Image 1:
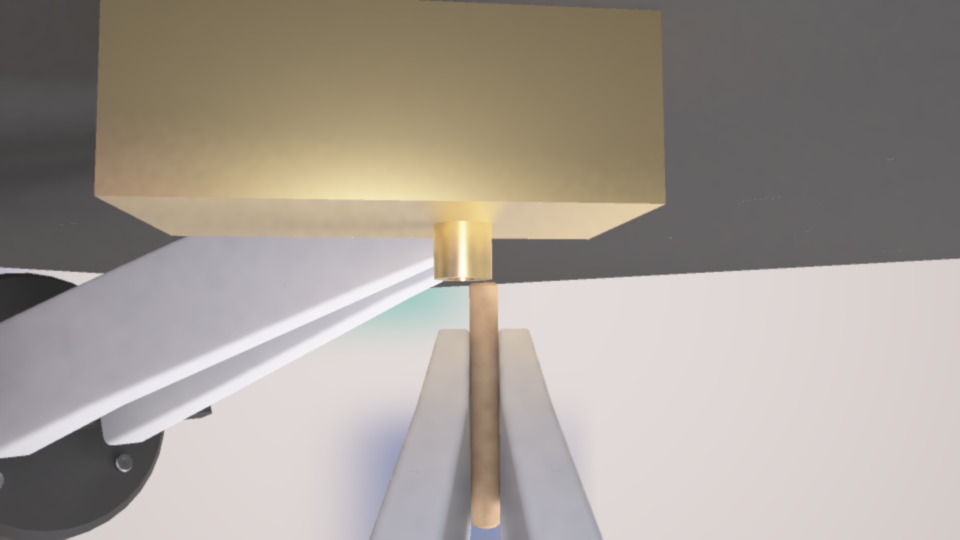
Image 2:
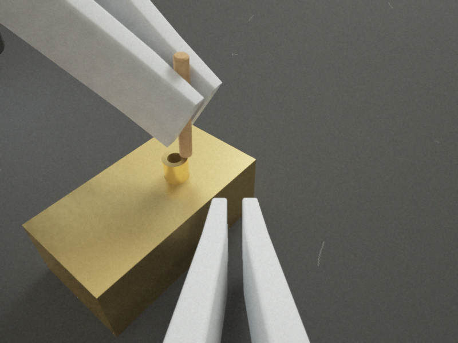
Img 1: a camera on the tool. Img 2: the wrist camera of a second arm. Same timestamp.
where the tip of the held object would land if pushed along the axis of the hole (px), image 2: (186, 155)
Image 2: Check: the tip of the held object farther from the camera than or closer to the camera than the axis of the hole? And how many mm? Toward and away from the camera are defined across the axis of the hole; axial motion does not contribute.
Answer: 0.6 mm farther
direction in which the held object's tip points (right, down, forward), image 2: [-0.04, 0.69, 0.73]
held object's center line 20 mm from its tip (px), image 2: (183, 105)
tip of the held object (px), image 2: (186, 154)
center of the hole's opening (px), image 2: (174, 157)
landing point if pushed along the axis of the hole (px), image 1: (483, 280)
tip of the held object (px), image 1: (483, 282)
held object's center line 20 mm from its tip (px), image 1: (484, 416)
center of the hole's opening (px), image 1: (462, 279)
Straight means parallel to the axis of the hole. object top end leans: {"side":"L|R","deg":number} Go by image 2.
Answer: {"side":"R","deg":2.7}
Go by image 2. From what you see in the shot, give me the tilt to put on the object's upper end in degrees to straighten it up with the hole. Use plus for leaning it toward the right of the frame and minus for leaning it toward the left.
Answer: -2.7°
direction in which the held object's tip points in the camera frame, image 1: [-0.01, -1.00, 0.02]
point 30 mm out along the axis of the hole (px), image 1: (463, 486)
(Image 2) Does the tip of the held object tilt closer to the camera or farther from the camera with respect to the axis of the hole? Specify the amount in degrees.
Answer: 2.2 deg farther
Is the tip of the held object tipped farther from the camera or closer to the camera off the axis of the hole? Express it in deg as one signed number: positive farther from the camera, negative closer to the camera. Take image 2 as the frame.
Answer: 2.2
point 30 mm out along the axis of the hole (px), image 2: (162, 77)
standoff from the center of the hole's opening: 0.4 mm
